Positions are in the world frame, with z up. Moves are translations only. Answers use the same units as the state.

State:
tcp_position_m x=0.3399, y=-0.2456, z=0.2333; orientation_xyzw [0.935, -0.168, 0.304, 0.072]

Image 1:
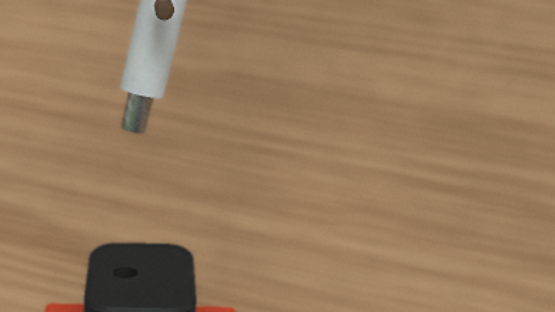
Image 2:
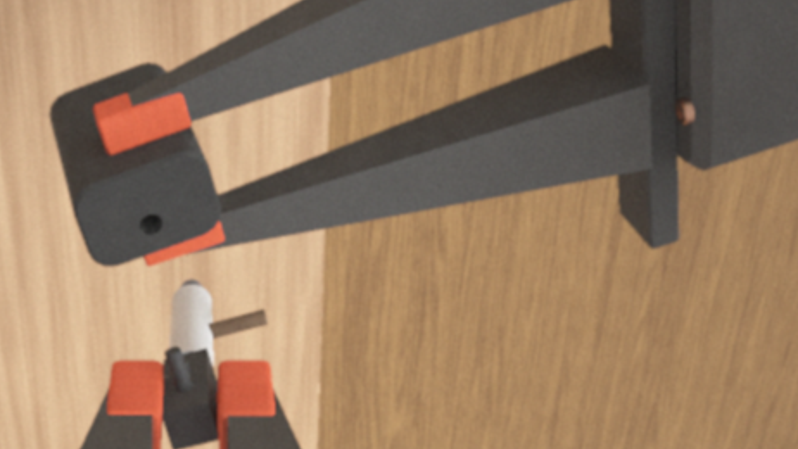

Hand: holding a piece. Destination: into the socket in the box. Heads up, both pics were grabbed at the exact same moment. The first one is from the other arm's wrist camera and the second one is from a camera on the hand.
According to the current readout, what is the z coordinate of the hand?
0.2333

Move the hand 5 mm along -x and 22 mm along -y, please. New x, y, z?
x=0.3349, y=-0.2676, z=0.2333
